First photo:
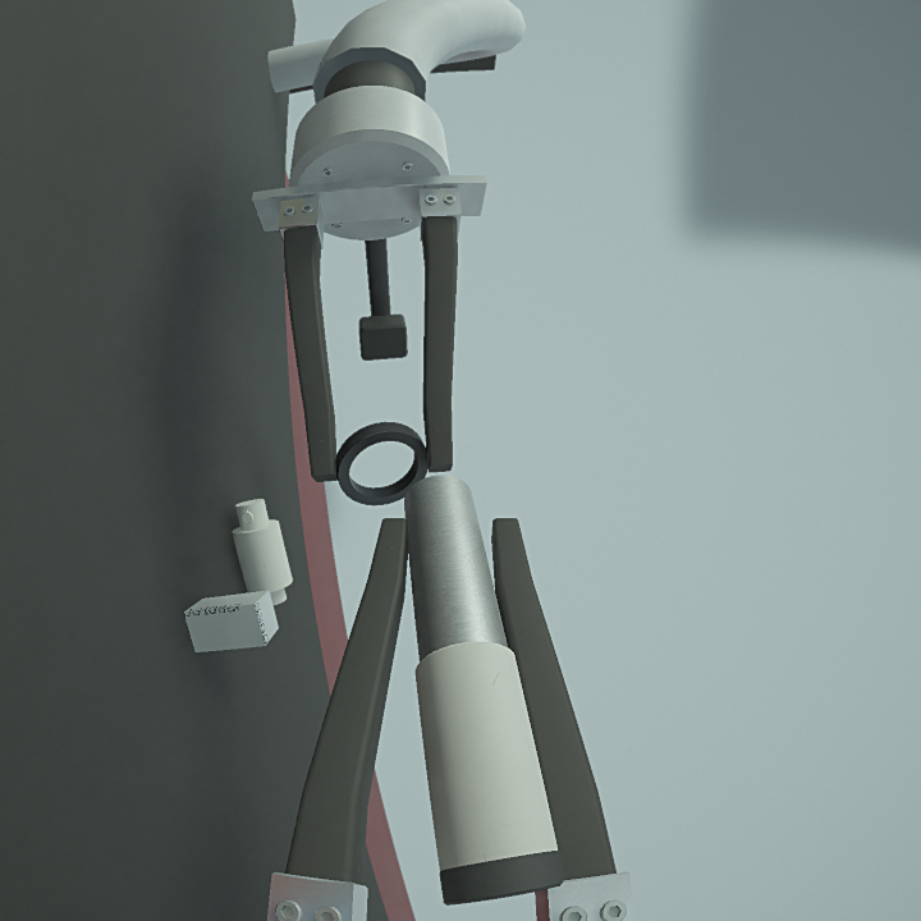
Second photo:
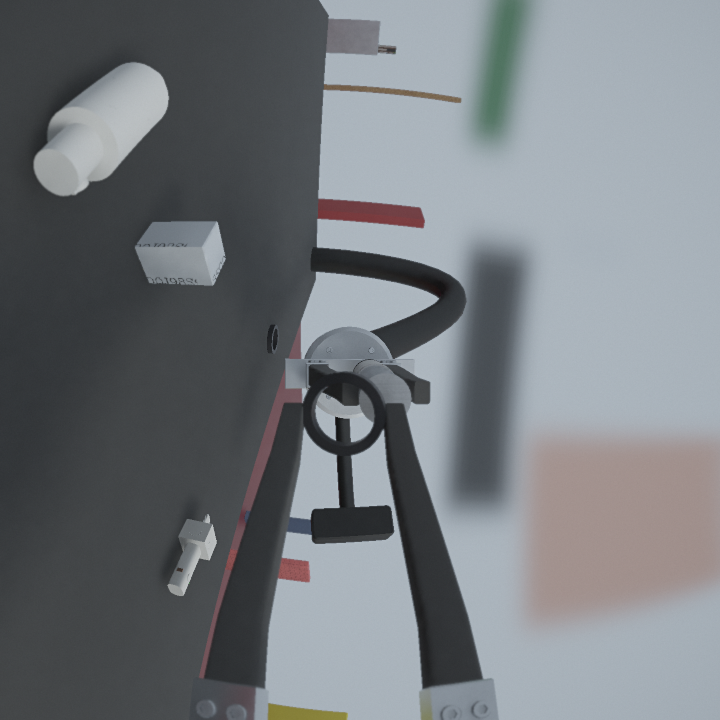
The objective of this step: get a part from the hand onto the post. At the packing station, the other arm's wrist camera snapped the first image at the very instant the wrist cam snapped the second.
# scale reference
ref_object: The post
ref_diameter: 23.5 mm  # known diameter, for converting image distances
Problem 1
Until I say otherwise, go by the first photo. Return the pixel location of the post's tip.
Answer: (438,501)
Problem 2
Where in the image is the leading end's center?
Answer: (384,470)
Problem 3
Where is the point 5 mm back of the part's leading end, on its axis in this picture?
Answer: (381,462)
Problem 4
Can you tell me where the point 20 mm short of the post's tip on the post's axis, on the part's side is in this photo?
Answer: (432,464)
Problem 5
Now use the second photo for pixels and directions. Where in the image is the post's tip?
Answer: (385,399)
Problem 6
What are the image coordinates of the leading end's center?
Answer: (345,412)
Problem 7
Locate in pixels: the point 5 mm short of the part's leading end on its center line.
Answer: (342,414)
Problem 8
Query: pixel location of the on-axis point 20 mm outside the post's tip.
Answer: (390,406)
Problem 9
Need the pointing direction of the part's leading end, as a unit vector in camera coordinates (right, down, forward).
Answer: [0.18, -0.04, 0.98]
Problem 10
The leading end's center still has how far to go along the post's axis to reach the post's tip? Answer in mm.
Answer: 14.5 mm
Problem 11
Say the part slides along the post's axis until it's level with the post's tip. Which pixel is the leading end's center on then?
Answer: (345,406)
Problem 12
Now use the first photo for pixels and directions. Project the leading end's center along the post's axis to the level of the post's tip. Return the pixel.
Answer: (385,498)
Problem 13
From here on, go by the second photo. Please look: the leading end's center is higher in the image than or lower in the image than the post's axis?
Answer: lower
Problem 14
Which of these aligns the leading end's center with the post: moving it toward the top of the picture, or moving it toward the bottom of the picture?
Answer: up
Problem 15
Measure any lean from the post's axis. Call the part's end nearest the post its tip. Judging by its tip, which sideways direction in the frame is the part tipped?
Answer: Right
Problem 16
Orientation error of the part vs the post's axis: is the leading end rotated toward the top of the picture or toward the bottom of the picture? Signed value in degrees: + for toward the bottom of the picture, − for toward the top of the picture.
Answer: 0
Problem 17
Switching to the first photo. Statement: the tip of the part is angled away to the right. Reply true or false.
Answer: true
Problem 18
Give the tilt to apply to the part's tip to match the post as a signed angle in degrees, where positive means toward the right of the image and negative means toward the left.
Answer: -12°
